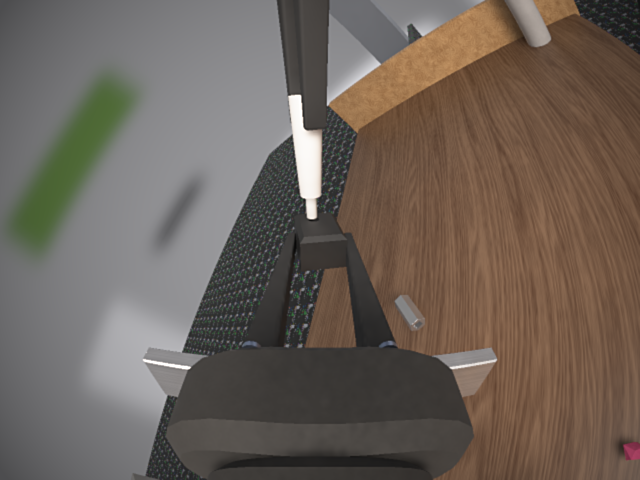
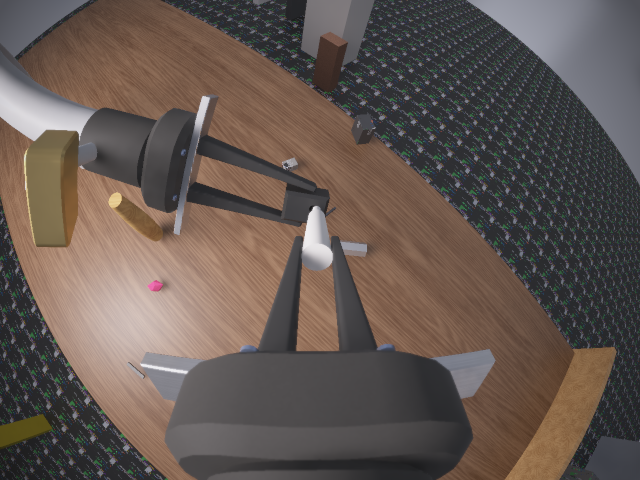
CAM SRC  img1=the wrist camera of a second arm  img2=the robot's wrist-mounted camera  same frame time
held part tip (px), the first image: [312, 216]
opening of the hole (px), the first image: [313, 219]
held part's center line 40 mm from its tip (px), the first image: [308, 145]
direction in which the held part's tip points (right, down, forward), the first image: [0.04, 0.85, 0.53]
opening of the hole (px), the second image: [313, 209]
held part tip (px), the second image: [316, 209]
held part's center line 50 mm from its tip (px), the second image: [316, 242]
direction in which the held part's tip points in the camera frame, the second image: [-0.01, -0.47, 0.88]
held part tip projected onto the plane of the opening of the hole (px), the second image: [316, 209]
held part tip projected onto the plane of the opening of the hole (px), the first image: [312, 217]

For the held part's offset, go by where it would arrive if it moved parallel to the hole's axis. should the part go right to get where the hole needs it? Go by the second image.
no

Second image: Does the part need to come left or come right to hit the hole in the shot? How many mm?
Left, 2 mm

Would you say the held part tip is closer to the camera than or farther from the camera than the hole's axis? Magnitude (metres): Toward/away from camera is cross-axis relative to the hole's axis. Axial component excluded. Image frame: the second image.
0.000 m

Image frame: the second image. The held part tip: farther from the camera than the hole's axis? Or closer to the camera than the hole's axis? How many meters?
0.000 m

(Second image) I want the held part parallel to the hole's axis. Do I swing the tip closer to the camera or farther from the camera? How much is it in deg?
closer, 3 deg

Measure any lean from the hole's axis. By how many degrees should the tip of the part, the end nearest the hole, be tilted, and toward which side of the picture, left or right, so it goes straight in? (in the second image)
2° to the left
